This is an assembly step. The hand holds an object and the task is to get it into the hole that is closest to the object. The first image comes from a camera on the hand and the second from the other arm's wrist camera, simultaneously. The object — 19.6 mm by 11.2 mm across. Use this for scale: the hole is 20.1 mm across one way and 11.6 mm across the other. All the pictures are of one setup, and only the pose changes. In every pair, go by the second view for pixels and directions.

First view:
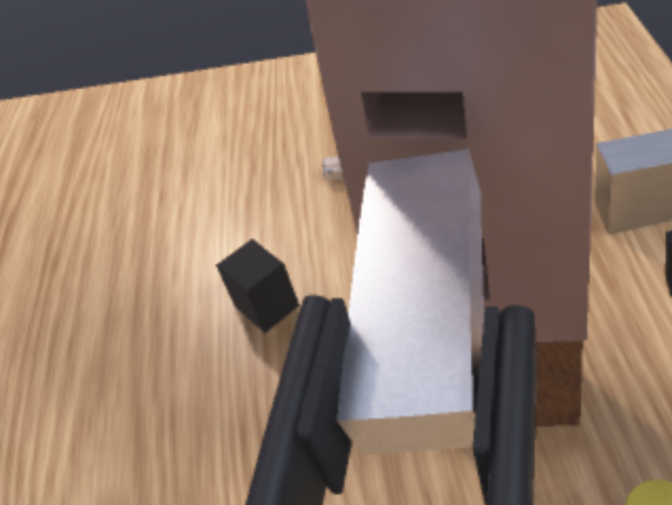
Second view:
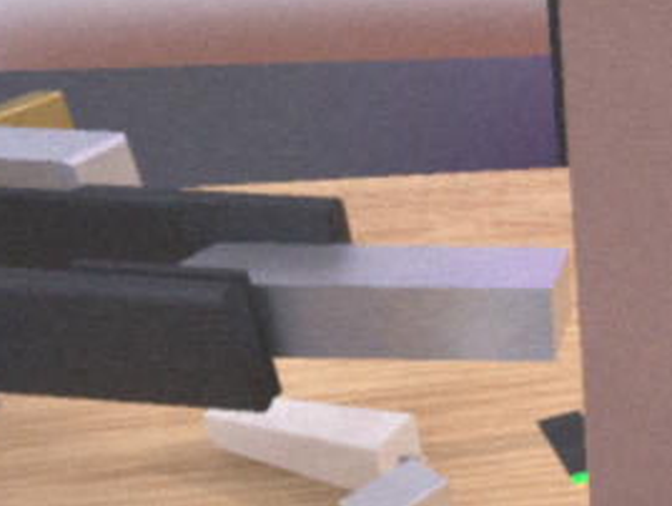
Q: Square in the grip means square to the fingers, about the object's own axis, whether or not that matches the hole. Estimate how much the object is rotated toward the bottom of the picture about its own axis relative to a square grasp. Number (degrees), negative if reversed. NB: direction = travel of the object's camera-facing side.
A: -8

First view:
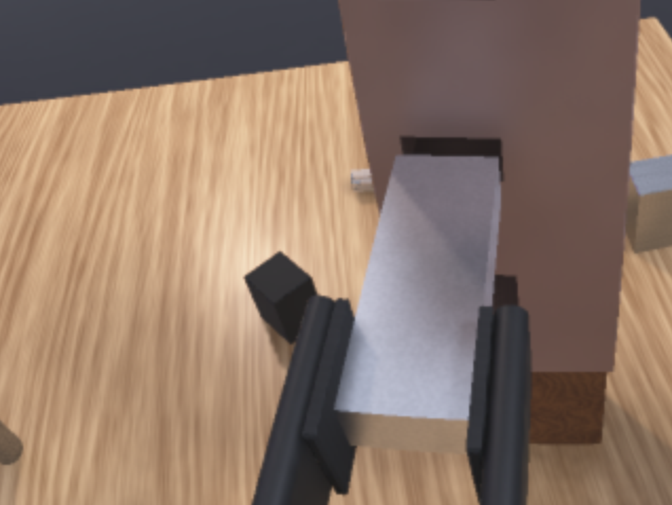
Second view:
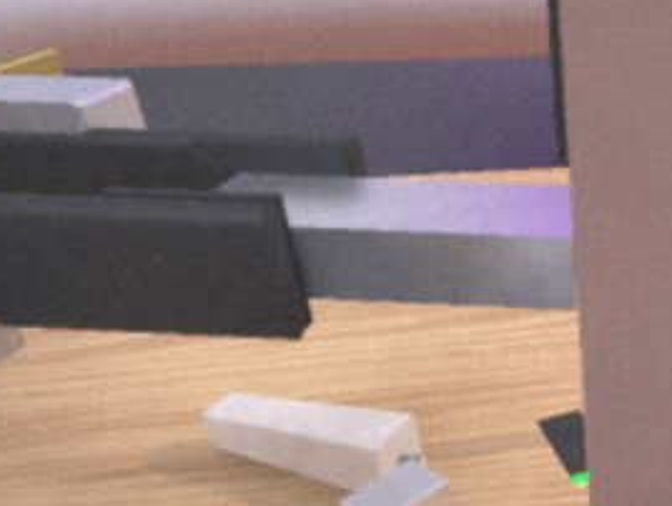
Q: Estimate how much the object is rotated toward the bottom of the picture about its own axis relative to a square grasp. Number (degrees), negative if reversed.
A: 0

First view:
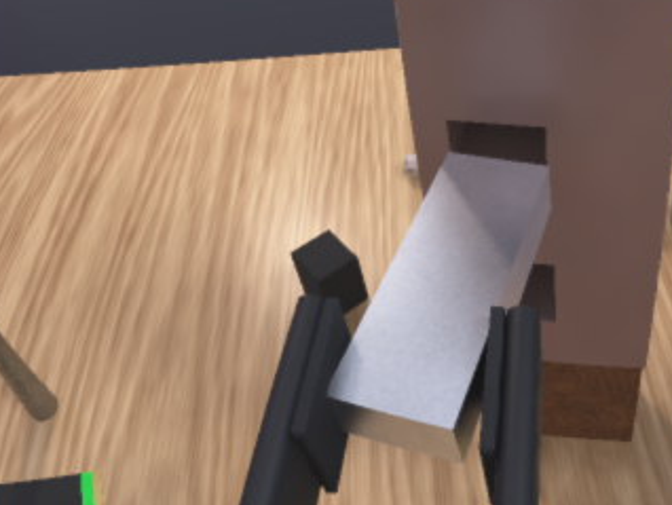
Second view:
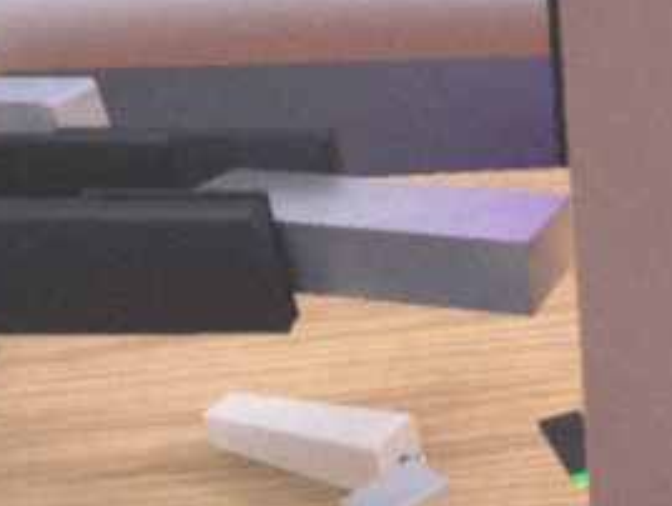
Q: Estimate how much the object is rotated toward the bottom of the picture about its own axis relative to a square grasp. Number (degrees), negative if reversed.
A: -2
